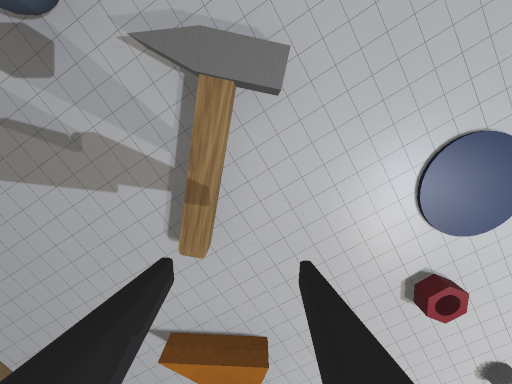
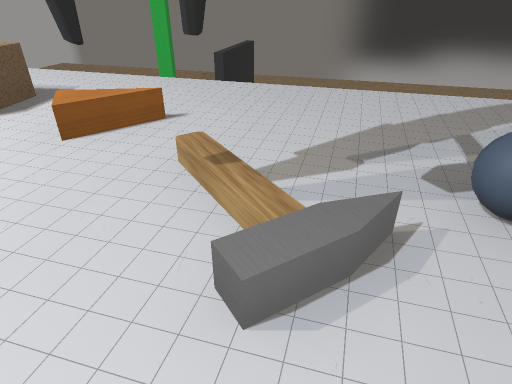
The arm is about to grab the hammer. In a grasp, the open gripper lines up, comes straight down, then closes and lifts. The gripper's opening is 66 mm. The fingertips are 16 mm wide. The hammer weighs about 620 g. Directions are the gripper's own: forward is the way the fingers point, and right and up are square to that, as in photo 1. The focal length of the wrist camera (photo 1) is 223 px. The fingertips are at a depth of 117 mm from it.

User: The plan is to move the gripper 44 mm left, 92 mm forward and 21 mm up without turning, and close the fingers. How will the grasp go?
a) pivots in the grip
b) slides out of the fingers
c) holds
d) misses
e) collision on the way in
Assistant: a

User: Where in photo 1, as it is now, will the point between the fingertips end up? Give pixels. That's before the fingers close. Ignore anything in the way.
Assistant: [196, 188]

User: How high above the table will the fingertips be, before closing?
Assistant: 10 mm

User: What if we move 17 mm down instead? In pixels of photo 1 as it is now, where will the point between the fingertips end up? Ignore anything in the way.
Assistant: [236, 298]

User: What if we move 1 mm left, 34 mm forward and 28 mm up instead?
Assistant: [240, 200]

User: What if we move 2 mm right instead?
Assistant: [240, 271]

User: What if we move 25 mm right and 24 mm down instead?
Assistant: [281, 309]

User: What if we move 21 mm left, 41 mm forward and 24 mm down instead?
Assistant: [213, 264]

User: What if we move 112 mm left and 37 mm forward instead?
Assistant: [78, 234]

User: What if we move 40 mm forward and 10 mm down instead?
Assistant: [241, 248]

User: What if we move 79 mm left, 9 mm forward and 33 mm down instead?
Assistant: [107, 306]
